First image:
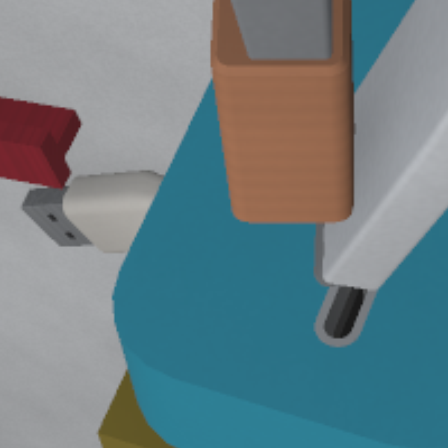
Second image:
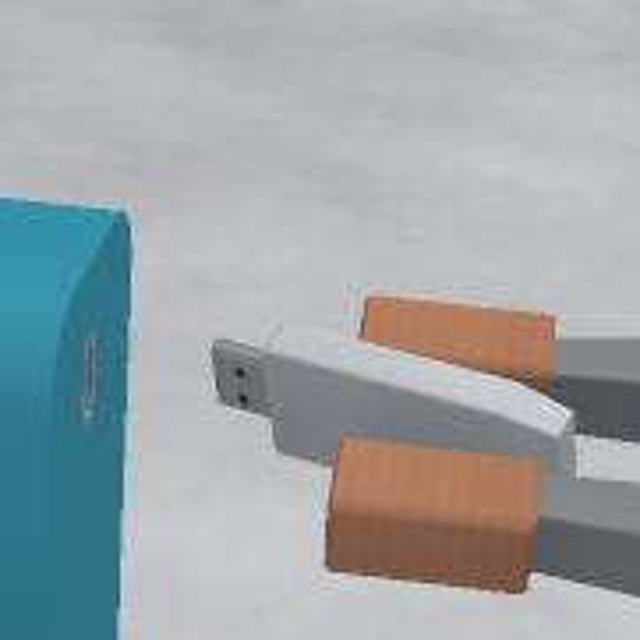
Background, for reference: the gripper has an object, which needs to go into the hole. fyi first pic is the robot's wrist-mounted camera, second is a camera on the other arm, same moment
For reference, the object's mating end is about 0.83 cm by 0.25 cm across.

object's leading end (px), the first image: [327, 245]
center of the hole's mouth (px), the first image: [348, 301]
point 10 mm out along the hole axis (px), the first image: [346, 246]
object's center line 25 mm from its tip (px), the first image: [424, 114]
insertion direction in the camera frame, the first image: [0.00, 0.44, 0.90]
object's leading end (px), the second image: [219, 370]
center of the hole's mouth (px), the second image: [88, 381]
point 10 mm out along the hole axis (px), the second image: [183, 392]
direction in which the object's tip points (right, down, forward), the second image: [-0.89, -0.26, 0.38]
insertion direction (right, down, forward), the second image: [-0.99, -0.12, 0.07]
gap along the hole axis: 13.4 mm
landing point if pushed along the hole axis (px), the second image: [90, 355]
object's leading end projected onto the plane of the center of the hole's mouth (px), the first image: [331, 320]

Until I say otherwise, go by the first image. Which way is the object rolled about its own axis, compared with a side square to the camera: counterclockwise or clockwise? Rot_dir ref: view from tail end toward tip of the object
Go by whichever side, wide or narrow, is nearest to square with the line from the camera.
counterclockwise

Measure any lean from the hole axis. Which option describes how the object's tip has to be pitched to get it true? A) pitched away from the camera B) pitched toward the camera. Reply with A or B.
B

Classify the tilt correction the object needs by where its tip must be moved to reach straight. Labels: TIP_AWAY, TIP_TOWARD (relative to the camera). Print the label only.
TIP_TOWARD

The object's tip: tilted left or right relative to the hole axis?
left

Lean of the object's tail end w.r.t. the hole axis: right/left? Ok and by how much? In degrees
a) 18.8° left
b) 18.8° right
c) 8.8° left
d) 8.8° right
b

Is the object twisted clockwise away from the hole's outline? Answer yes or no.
No

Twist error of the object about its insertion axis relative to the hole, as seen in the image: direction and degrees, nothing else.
counterclockwise 18.9°

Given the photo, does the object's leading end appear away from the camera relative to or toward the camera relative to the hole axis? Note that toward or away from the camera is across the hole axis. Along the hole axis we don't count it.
toward

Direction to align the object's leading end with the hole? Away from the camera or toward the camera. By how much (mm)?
away, 2.0 mm
